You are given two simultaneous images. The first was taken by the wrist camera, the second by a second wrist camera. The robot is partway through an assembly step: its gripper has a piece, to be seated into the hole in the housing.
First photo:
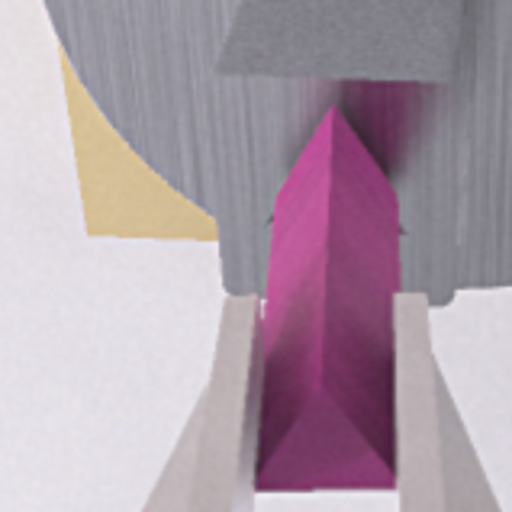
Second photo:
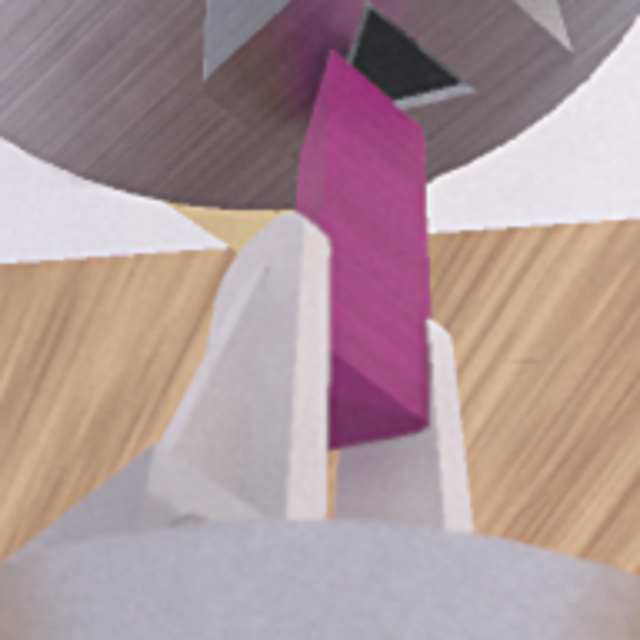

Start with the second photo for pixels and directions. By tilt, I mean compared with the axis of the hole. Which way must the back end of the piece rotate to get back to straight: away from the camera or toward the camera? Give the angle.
Away from the camera, 5°
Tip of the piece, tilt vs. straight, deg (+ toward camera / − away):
-5°
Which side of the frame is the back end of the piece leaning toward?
Left
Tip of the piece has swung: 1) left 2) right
2
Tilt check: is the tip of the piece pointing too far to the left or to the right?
right
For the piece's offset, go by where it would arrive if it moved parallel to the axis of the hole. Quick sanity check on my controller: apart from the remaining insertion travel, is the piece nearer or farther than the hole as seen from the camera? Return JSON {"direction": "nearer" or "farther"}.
{"direction": "farther"}
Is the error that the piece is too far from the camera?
Yes
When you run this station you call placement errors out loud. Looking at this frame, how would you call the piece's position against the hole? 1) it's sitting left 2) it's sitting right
1
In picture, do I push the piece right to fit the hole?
Yes
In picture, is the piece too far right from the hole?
No
